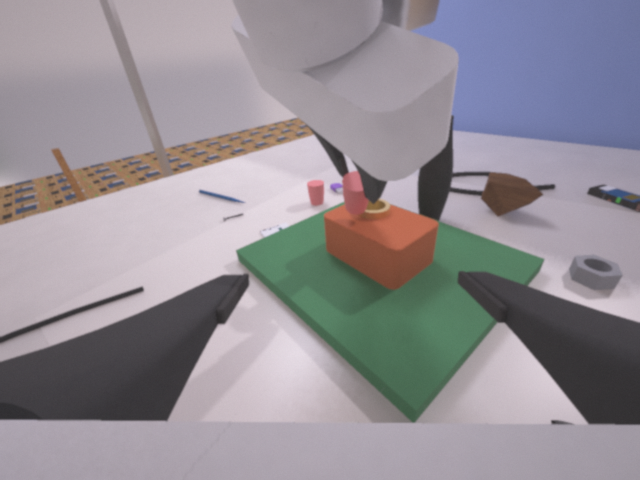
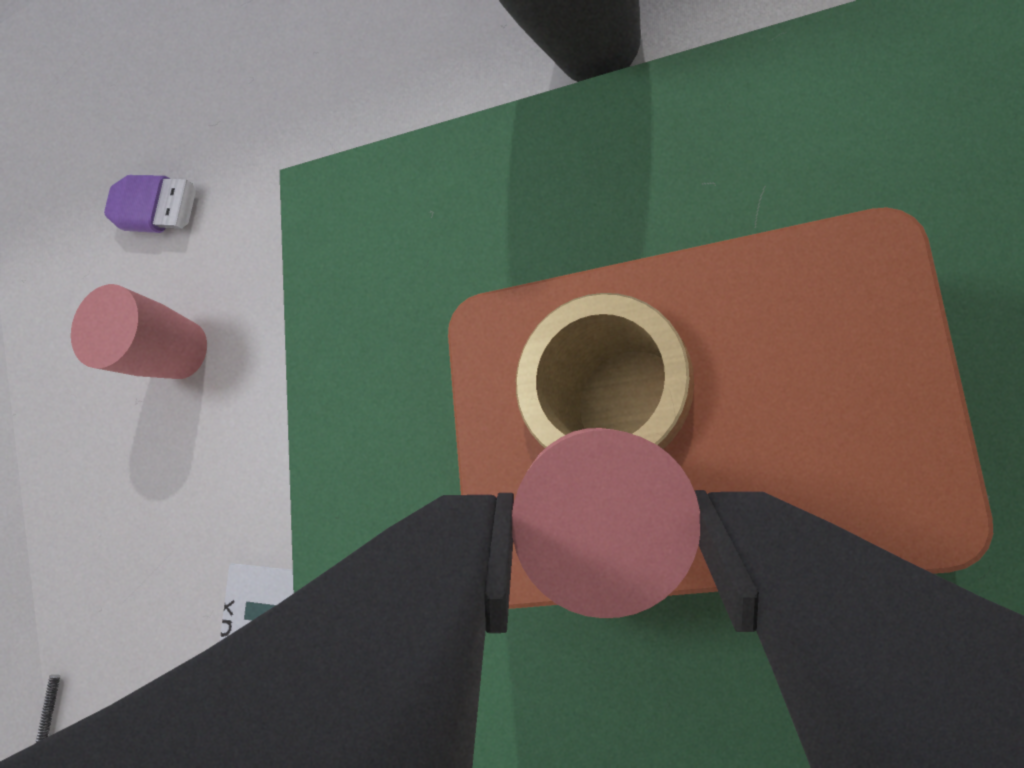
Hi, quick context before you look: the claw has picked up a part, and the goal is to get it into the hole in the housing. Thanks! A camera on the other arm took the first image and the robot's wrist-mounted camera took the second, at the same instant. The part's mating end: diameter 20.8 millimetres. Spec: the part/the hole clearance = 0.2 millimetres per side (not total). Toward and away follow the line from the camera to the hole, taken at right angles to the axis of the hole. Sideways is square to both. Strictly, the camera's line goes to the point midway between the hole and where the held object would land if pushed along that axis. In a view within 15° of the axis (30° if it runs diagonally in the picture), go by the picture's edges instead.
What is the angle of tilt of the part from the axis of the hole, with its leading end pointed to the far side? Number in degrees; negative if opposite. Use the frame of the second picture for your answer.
21
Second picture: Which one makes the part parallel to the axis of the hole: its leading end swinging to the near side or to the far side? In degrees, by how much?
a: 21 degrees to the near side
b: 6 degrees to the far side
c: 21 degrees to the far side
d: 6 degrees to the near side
a
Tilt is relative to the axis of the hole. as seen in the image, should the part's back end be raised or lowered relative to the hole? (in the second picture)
it should be raised.
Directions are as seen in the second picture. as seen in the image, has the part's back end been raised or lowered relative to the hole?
it's been lowered.
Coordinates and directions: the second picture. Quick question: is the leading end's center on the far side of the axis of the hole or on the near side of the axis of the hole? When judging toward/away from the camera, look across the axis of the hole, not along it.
Near side
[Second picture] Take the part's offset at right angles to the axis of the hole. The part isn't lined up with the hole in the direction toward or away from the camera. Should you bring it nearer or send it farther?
Farther
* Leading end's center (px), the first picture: (355, 206)
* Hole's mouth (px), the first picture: (372, 204)
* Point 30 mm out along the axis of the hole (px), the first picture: (373, 170)
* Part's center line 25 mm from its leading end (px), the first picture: (357, 183)
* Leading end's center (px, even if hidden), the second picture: (591, 490)
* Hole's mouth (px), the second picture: (598, 378)
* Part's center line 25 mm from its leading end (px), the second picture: (603, 519)
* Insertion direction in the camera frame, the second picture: [0.34, 0.18, 0.92]
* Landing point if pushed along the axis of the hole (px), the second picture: (597, 492)
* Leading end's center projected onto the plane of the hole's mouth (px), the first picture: (355, 211)
